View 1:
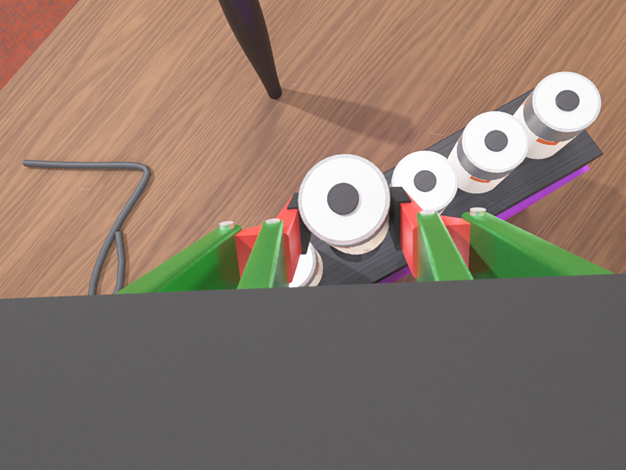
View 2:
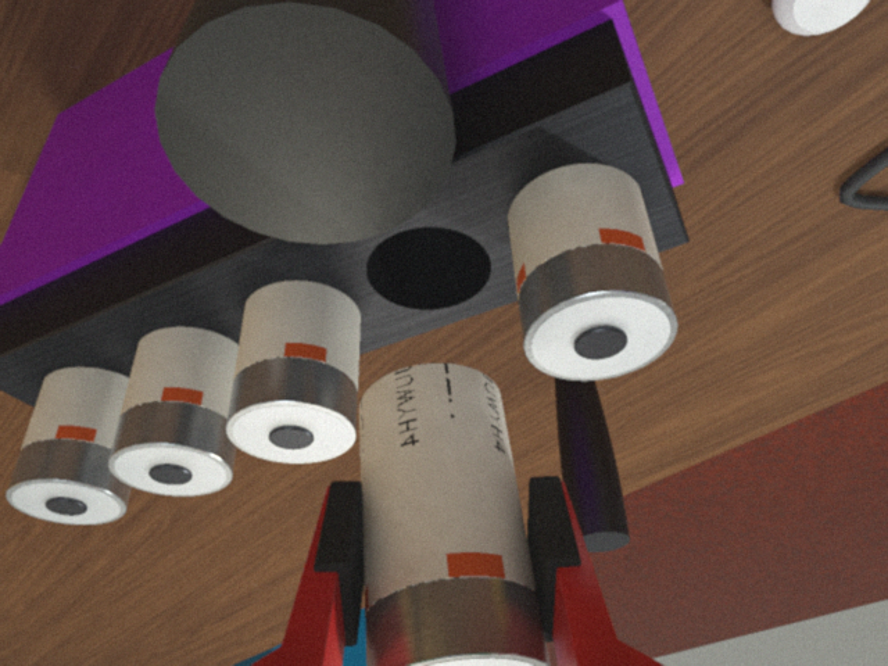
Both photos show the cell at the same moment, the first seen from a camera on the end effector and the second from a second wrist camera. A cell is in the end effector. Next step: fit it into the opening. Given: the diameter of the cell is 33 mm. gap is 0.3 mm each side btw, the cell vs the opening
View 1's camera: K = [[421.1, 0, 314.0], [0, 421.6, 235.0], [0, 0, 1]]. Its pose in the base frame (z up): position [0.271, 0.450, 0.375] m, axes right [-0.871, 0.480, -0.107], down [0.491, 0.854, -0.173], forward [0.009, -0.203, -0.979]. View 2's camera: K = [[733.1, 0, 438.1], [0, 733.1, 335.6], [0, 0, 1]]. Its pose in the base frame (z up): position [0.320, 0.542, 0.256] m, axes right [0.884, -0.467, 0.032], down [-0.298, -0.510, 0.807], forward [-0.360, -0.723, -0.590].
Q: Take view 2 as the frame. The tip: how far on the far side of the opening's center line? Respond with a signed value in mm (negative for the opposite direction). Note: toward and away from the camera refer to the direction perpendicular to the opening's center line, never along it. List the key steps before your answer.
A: Tip at x=430, y=406, opening at x=428, y=271
Gap along the axis ≈ 42.4 mm
Pushed straight in, it lands at x=426, y=268
Its miss has a component of 2.6 px toward the camera
Scale that way ≈ 2.48 px/mm
Offset = 2.6 / 2.48 = 1.0 mm
Answer: -1.0

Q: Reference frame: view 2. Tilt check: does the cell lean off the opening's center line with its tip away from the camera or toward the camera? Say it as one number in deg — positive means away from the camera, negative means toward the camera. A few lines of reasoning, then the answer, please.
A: Tip at x=430, y=406
50 mm back along its center line: x=453, y=623
If it were straight, that would be at x=436, y=630
The difference has a component of 5.1 px toward the camera
At about 1.41 px/mm, that's 5.1 / 1.41 = 3.6 mm
Its tail end leans asin(3.6 / 50) = 4° that way, so its tip points away from the camera
Answer: +4

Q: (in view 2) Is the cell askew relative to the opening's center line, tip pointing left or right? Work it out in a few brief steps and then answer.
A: Tip at x=430, y=406
50 mm back along its center line: x=453, y=623
If it were straight, that would be at x=436, y=630
The difference has a component of 16.7 px right
At about 5.25 px/mm, that's 16.7 / 5.25 = 3.2 mm
Its tail end leans asin(3.2 / 50) = 4° that way, so its tip points left
Answer: Left

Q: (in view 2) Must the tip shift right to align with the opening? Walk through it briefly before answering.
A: Tip at x=430, y=406, opening at x=428, y=271
Gap along the axis ≈ 42.4 mm
Pushed straight in, it lands at x=426, y=268
Its miss has a component of 2.5 px left
Scale that way ≈ 3.74 px/mm
Offset = 2.5 / 3.74 = 0.7 mm
Answer: Yes

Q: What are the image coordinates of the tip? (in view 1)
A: x=355, y=221

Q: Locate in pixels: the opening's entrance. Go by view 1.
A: x=355, y=234

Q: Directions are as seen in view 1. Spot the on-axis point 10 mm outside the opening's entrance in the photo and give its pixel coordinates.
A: x=354, y=231

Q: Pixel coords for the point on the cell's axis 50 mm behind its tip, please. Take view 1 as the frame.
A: x=346, y=204

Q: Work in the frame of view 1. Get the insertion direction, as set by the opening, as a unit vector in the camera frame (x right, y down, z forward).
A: [0.11, 0.17, 0.98]

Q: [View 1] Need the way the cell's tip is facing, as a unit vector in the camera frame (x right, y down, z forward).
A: [0.17, 0.10, 0.98]

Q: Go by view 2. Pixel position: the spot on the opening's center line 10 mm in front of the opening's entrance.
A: x=429, y=300

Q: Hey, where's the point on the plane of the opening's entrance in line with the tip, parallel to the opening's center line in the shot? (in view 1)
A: x=356, y=235
